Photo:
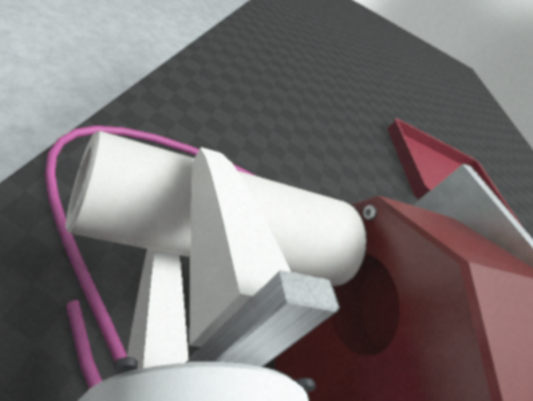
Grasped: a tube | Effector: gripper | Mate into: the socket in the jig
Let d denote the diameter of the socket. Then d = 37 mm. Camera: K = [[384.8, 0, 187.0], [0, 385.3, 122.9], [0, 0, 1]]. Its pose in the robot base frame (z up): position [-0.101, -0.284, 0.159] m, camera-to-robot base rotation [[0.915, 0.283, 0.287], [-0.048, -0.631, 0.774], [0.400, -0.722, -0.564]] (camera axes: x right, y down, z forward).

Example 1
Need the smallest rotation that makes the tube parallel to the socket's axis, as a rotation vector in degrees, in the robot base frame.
[0, -1, -1]

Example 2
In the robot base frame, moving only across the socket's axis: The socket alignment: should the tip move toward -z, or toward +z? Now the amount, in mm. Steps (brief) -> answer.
Move toward the bottom of the picture ≈ 20.7 mm, along [0.00, -0.80, -0.61]
Move further from the camera ≈ -11.6 mm, along [0.00, 0.61, -0.80]
z: 20.7 × -0.61 + -11.6 × -0.8 = -3.3 mm
Answer: -z, 3.3 mm

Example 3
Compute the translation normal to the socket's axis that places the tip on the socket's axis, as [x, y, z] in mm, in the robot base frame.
[0.0, -23.5, -3.4]

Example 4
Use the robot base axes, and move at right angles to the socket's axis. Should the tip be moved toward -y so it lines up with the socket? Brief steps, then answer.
Move toward the bottom of the picture ≈ 20.7 mm, along [0.00, -0.80, -0.61]
Move further from the camera ≈ -11.6 mm, along [0.00, 0.61, -0.80]
y: 20.7 × -0.8 + -11.6 × 0.61 = -23.6 mm
Answer: Yes

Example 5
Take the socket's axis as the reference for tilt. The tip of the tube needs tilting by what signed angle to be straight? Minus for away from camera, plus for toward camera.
+2°

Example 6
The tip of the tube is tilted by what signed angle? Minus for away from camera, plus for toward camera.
-2°

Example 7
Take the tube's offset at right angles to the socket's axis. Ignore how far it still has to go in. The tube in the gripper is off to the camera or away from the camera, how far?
Away from the camera, 11.6 mm.

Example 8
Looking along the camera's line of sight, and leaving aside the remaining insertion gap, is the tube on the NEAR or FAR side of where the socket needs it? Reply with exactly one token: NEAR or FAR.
FAR

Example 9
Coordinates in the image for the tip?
[332, 241]

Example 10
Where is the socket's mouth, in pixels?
[359, 301]

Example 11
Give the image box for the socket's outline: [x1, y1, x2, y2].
[327, 252, 399, 356]

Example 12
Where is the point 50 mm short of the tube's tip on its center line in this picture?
[231, 216]

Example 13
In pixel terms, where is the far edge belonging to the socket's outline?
[327, 291]

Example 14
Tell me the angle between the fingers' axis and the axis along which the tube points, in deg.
88°

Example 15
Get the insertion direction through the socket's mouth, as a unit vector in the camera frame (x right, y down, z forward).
[0.92, 0.28, 0.29]

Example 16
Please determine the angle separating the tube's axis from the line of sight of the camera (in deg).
48°

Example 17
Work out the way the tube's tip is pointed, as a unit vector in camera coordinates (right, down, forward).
[0.90, 0.29, 0.32]

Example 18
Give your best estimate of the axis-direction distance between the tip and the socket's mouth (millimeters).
5.7 mm

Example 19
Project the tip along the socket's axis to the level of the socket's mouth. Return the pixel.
[343, 244]
